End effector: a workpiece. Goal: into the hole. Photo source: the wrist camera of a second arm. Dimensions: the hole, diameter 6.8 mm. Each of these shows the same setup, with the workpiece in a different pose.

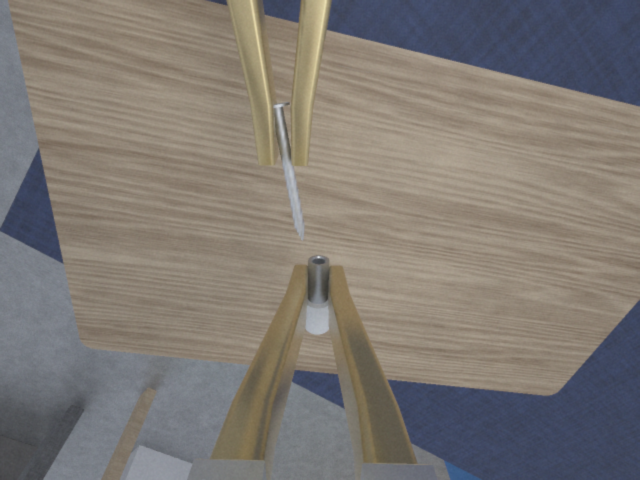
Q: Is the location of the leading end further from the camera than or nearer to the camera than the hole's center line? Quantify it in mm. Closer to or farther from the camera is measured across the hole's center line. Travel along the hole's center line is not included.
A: 5 mm further

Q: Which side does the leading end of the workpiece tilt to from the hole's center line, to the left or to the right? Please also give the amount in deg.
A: 10° right

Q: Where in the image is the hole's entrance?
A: [318, 260]

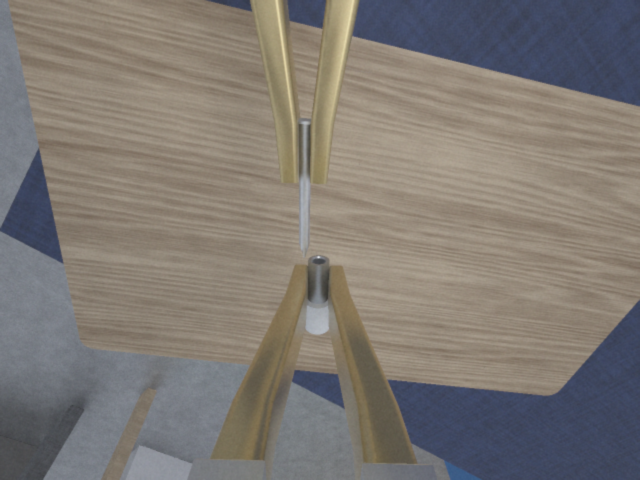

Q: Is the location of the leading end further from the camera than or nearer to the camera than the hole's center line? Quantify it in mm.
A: 2 mm nearer

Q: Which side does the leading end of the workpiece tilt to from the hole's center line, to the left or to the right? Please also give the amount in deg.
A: 0°

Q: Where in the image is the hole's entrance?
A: [318, 260]

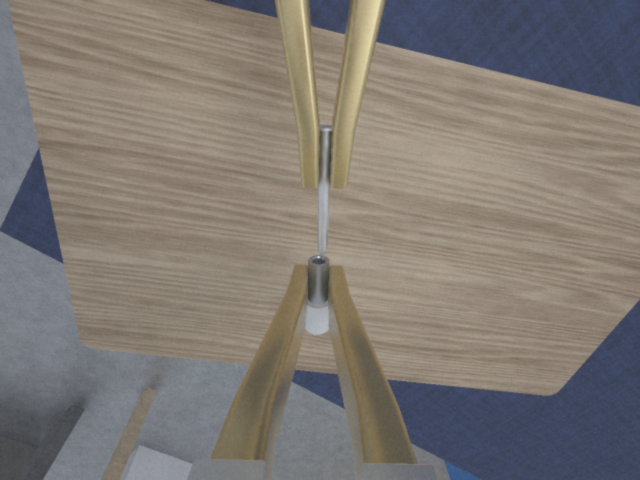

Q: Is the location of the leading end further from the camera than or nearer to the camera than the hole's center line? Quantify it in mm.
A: 0 mm

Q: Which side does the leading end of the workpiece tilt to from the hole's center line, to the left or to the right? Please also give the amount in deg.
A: 0°

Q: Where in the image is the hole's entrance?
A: [318, 260]

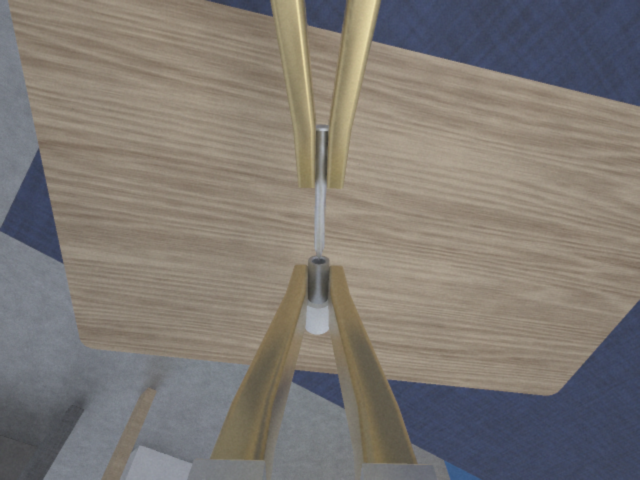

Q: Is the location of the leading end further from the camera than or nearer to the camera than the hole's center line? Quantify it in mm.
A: 0 mm

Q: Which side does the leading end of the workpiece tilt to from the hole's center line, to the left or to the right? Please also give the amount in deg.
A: 0°

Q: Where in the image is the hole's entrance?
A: [318, 260]

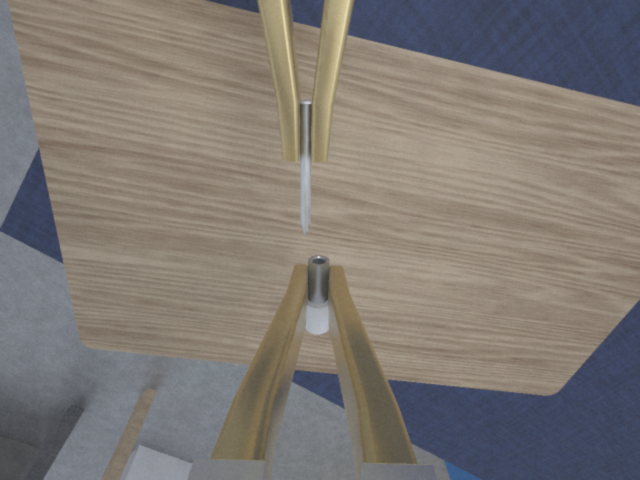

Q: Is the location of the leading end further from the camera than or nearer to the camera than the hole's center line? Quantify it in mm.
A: 8 mm further

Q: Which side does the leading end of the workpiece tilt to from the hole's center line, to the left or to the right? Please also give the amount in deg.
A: 0°

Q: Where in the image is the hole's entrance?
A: [318, 260]

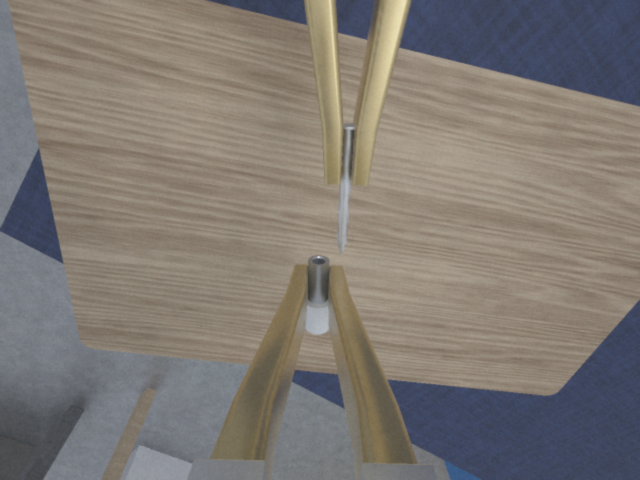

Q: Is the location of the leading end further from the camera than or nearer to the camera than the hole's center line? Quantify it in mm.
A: 7 mm further

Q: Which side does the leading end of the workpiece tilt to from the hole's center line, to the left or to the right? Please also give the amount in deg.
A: 0°

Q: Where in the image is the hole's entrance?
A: [318, 260]
